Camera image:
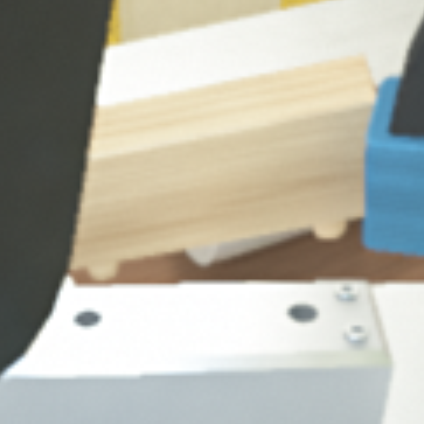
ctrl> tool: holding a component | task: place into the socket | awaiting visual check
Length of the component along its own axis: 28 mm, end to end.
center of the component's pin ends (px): (215, 250)
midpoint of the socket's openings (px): (195, 315)
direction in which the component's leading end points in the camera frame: [0.15, 0.48, 0.86]
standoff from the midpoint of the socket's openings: 12.7 mm
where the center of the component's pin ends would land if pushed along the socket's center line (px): (214, 314)

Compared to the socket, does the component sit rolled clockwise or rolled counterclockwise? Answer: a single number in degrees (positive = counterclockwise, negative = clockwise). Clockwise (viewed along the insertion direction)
3

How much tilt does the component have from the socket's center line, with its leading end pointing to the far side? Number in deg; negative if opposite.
16

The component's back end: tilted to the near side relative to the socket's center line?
yes

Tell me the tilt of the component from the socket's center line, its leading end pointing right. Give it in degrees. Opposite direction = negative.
8

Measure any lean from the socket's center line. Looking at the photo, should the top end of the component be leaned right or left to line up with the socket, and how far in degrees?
Right, 8°

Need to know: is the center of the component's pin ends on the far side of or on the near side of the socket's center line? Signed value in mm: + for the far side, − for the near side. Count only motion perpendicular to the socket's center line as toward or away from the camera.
0.3

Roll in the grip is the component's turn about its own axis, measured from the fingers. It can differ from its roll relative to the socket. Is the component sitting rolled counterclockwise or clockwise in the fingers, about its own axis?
counterclockwise

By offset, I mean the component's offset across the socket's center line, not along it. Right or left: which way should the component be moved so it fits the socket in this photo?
left
